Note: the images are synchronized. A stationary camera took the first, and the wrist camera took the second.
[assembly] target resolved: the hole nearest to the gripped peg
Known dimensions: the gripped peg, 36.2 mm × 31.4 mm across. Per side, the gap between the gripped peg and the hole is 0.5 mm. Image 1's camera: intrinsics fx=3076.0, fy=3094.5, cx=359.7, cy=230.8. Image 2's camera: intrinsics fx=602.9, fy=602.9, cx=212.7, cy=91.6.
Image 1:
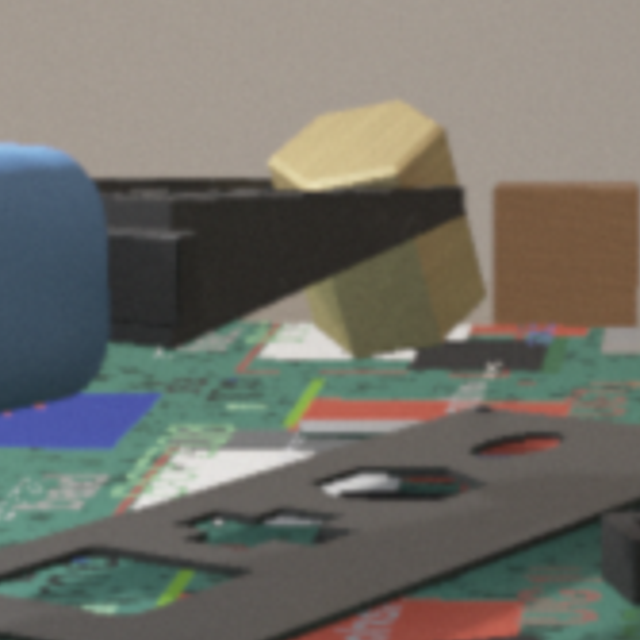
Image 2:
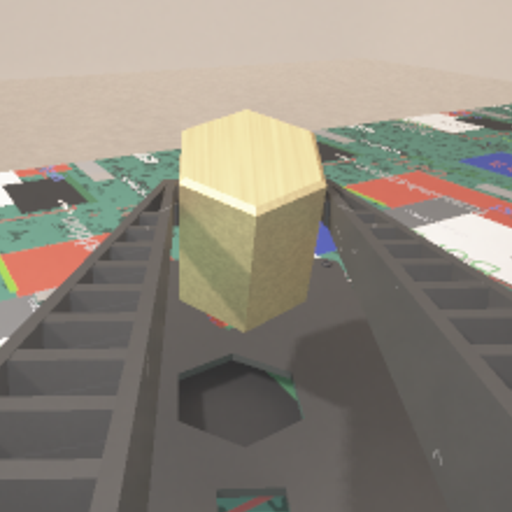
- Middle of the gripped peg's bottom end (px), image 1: (402, 316)
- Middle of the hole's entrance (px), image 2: (238, 395)
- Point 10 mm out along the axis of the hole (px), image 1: (398, 435)
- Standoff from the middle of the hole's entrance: 34.2 mm
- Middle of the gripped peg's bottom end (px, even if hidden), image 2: (240, 273)
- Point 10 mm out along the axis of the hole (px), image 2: (239, 361)
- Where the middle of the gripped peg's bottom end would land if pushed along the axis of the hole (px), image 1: (402, 481)
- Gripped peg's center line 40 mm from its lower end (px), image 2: (250, 156)
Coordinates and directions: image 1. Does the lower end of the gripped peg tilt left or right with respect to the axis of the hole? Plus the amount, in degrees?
Right, 13°
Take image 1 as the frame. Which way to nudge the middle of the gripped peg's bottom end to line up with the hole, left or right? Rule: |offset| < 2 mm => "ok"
ok
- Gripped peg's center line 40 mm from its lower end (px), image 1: (355, 144)
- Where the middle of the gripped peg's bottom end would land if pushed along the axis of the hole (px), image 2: (237, 391)
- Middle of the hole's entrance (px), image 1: (398, 483)
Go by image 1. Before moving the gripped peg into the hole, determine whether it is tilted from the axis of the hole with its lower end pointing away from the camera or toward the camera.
Away
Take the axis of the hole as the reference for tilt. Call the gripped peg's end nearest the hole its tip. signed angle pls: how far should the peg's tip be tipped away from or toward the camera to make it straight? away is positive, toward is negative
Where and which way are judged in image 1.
-20°
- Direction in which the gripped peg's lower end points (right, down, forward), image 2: [-0.03, 0.83, 0.56]
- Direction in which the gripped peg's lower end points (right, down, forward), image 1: [0.24, 0.86, 0.45]
